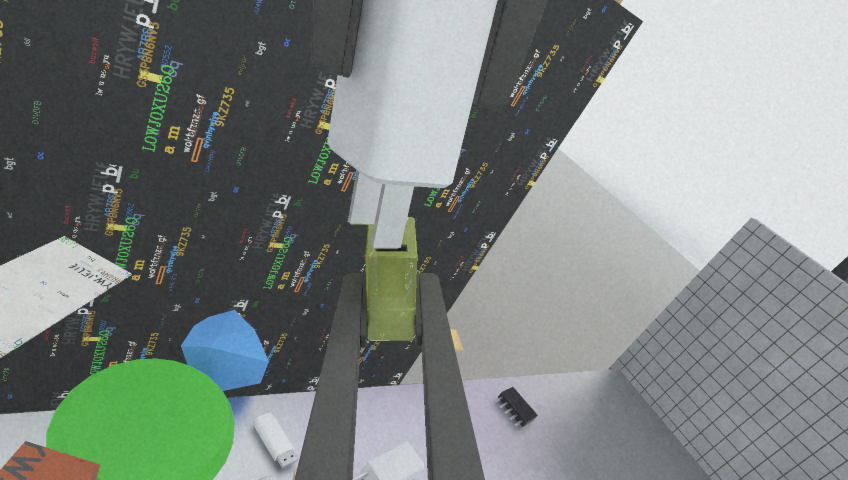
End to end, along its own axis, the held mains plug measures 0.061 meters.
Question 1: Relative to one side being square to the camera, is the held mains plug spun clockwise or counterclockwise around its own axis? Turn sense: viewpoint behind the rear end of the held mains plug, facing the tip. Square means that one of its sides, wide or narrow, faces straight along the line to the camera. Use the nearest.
Counterclockwise
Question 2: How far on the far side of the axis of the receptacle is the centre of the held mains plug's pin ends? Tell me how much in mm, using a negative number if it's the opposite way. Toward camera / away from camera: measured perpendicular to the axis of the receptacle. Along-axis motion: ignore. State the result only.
-21.6
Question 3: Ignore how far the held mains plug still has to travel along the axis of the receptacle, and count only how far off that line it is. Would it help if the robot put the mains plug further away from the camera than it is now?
Yes
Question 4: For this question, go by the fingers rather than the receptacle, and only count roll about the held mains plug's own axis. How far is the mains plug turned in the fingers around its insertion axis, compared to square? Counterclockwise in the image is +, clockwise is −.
24.7°
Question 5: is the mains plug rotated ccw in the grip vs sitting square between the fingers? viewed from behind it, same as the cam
yes
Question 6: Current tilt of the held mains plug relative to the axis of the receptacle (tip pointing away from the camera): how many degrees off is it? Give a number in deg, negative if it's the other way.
-9.8
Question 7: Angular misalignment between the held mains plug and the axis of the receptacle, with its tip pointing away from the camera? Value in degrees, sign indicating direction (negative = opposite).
-9.8
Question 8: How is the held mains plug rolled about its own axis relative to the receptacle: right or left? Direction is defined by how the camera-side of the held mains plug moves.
Right
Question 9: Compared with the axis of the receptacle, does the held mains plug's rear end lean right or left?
Right
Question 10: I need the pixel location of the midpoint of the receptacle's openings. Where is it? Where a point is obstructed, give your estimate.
(391, 235)
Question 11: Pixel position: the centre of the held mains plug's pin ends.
(373, 235)
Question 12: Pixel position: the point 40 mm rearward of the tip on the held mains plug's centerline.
(411, 39)
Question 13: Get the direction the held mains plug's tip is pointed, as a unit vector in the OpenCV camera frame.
[-0.22, 0.91, 0.35]
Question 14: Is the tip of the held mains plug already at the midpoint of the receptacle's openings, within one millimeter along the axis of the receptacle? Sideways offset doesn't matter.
No
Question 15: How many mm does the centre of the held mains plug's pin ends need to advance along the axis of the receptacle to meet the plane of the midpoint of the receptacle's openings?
12.8 mm
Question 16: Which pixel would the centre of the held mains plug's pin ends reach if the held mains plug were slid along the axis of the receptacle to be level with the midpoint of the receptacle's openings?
(373, 283)
